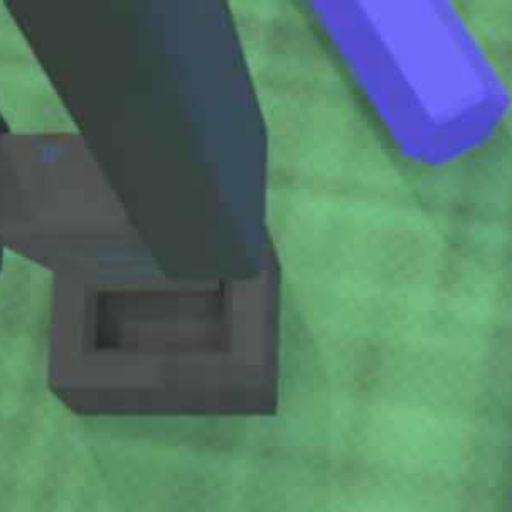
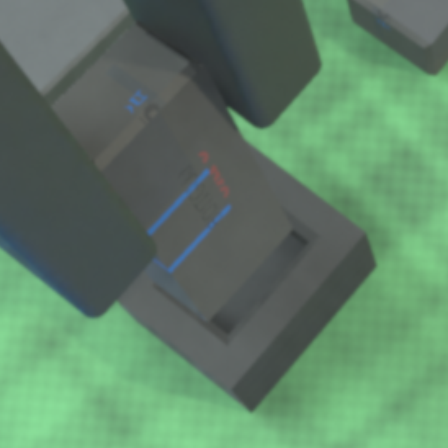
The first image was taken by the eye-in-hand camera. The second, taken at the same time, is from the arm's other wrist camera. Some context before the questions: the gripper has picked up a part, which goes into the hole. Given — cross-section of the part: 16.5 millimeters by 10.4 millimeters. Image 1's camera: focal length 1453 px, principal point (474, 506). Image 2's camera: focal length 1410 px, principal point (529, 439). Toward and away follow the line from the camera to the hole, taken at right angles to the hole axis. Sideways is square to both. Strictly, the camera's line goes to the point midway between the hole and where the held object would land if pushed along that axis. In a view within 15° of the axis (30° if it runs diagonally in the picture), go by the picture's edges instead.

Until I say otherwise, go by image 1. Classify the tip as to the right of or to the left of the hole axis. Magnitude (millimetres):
3.5 mm right
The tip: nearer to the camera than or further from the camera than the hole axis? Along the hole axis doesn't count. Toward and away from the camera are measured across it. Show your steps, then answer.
Image 1: tip at (156, 251), hole at (158, 305)
Image 2: tip at (224, 257), hole at (236, 261)
Let g be the gap along the axis, d the offset away from image 1's camera, and s the offset to the right in image 1
s ≈ 3.5 mm
In image 1 it looks 6.0 mm out along the axis: 0.39 g + 0.92 d - 0.02 s = 6.0
In image 2 it looks 1.2 mm out along the axis: 0.38 g - 0.59 d - 0.72 s = 1.2
Solving: g = 12.1 mm, d = 1.5 mm
So: Further
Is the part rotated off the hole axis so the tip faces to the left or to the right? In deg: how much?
8° right
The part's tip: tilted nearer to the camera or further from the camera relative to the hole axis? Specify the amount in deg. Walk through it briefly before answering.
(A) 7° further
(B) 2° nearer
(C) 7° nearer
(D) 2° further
Tip at (156, 251)
30 mm back along its center line: (79, 197)
If it were straight, that would be at (96, 147)
The difference has a component of 32.6 px nearer to the camera
At about 8.66 px/mm, that's 32.6 / 8.66 = 3.8 mm
Its upper end leans asin(3.8 / 30) = 7° that way, so its tip points further from the camera
So: A
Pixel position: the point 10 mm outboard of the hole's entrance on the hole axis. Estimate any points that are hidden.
(141, 280)
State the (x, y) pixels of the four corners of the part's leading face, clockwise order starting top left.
(99, 218), (213, 216), (213, 284), (99, 285)
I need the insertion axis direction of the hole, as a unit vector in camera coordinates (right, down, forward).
[0.00, 0.20, 0.98]
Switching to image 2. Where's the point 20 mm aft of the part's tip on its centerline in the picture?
(171, 177)
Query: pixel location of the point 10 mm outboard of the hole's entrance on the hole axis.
(221, 236)
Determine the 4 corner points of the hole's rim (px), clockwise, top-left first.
(247, 191), (307, 238), (226, 332), (165, 284)
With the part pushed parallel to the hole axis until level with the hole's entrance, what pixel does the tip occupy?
(243, 286)
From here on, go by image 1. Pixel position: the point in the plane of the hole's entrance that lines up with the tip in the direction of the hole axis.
(175, 284)
